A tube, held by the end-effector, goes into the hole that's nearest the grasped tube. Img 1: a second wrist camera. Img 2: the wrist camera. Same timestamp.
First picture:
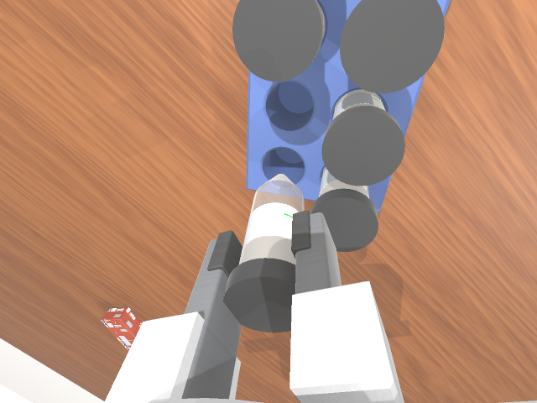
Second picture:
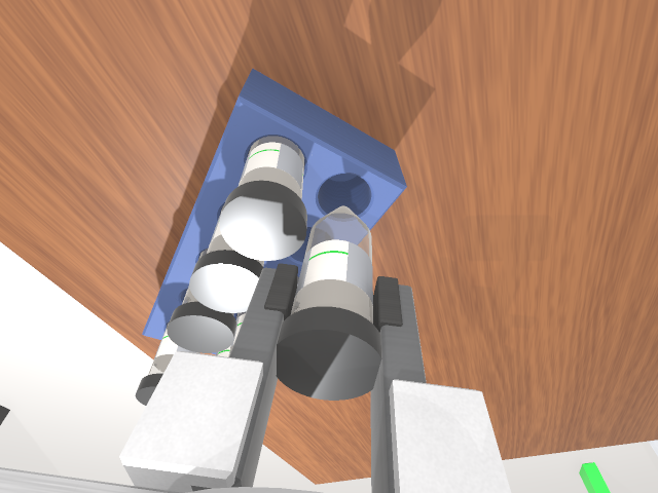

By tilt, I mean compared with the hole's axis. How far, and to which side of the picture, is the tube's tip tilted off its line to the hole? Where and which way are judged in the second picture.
5.4° to the right

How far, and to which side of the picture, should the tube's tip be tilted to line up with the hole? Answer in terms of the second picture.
5.4° to the left

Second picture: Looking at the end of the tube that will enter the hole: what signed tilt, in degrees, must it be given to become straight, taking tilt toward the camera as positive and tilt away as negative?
6.7°

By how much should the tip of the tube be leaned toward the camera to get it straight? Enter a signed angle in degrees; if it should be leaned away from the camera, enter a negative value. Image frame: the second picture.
6.7°

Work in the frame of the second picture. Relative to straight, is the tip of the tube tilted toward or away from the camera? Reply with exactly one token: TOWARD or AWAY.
AWAY

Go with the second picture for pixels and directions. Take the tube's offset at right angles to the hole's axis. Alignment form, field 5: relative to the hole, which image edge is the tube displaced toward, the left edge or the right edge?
Left edge

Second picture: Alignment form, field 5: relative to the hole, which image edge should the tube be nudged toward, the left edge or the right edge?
Right edge

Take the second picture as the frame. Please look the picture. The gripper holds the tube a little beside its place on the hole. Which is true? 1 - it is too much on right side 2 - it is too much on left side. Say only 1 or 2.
2
